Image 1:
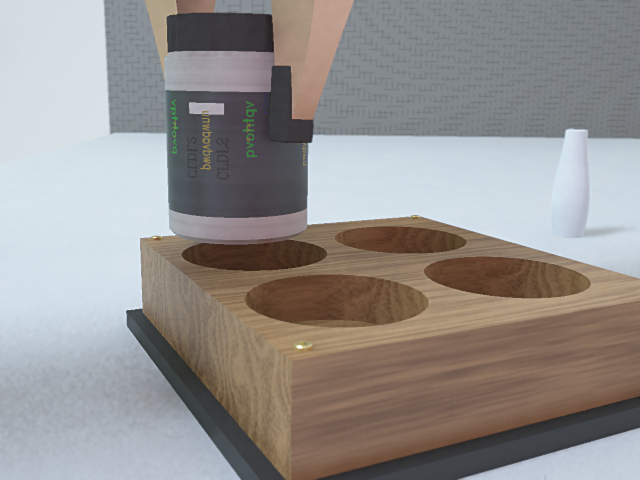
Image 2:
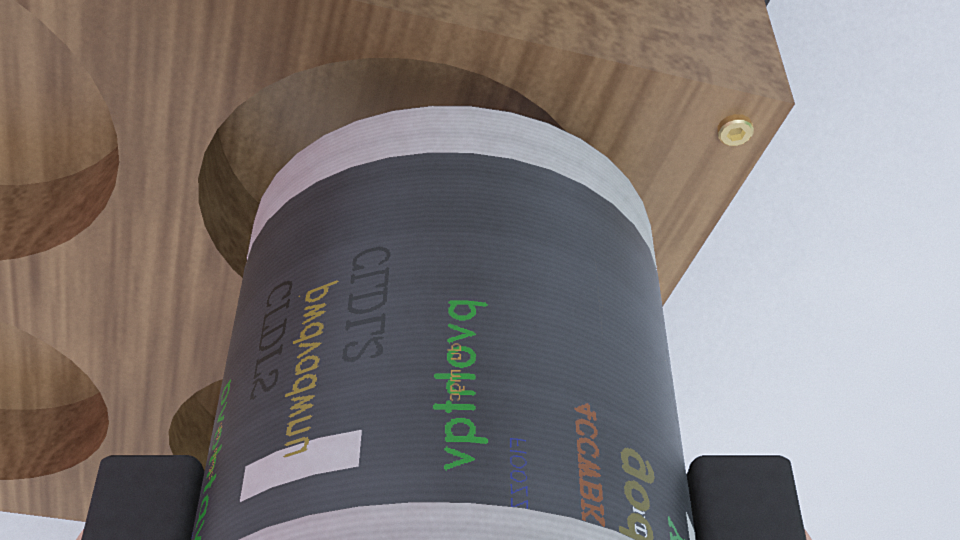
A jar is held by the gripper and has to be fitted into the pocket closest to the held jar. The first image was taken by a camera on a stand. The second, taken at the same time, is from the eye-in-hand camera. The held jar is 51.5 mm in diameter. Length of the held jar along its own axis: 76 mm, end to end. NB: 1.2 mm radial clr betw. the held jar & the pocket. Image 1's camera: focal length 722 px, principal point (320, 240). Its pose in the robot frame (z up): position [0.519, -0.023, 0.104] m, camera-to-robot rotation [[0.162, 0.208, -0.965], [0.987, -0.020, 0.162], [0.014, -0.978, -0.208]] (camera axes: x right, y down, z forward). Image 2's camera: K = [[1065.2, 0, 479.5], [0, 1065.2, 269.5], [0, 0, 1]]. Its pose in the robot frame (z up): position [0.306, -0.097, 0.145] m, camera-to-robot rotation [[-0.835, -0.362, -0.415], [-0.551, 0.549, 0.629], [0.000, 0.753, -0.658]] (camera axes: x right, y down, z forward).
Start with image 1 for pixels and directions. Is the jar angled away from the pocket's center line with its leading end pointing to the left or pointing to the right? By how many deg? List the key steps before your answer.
Leading end at (238, 230)
50 mm back along its center line: (237, 95)
If it were straight, that would be at (237, 95)
The difference has a component of 0.2 px to the right
At about 2.78 px/mm, that's 0.2 / 2.78 = 0.1 mm
Its back end leans asin(0.1 / 50) = 0° that way
Answer: 0°
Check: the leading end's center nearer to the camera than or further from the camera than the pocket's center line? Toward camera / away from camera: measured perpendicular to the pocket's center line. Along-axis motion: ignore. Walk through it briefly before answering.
Image 1: leading end at (238, 230), pocket at (255, 252)
Image 2: leading end at (453, 247), pocket at (398, 216)
Let g be the gap along the axis, d the offset away from image 1's camera, and s the offset to the right in image 1
s ≈ -6.0 mm
In image 1 it looks 8.3 mm out along the axis: 0.97 g + 0.23 d = 8.3
In image 2 it looks 7.5 mm across the axis (right is positive): 0.86 d - 0.51 s = 7.5
Solving: g = 7.3 mm, d = 5.2 mm
Answer: Further
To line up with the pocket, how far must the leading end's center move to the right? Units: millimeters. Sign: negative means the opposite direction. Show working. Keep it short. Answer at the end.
Leading end at (238, 230), pocket at (255, 252)
Gap along the axis ≈ 7.3 mm
Pushed straight in, it lands at (239, 249)
Its miss has a component of 16.1 px to the left
Scale that way ≈ 2.68 px/mm
Offset = 16.1 / 2.68 = 6.0 mm
Answer: 6.0
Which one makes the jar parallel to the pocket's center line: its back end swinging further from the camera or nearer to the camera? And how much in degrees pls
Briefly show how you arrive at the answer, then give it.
If it were straight, the jar would be seen about 79° from end-on
It's seen about 79° from end-on
Its back end leans 79 - 79 = 0°
Answer: 0°
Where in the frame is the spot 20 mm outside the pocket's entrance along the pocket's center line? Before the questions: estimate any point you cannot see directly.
(254, 199)
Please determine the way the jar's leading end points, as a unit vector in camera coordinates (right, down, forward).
[-0.02, 0.98, 0.21]
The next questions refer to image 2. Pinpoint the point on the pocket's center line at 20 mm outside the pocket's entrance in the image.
(389, 331)
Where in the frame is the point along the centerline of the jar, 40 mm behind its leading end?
(446, 524)
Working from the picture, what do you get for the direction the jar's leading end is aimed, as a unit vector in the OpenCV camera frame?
[0.00, -0.75, 0.66]
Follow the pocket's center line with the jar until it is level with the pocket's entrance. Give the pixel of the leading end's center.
(454, 207)
